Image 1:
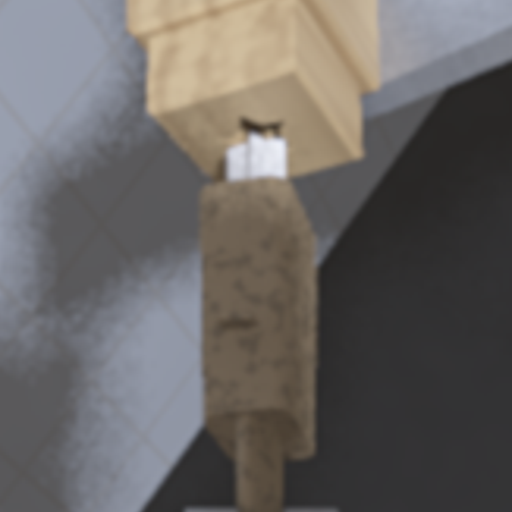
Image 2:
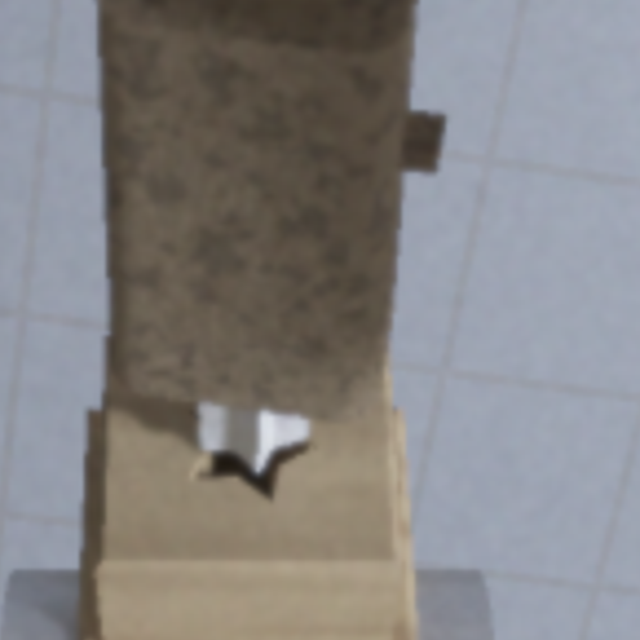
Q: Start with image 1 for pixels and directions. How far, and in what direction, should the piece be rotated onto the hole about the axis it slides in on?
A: 10.7 degrees counterclockwise

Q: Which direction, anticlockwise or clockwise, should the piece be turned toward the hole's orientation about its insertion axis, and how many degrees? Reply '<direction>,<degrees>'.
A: anticlockwise,10.7
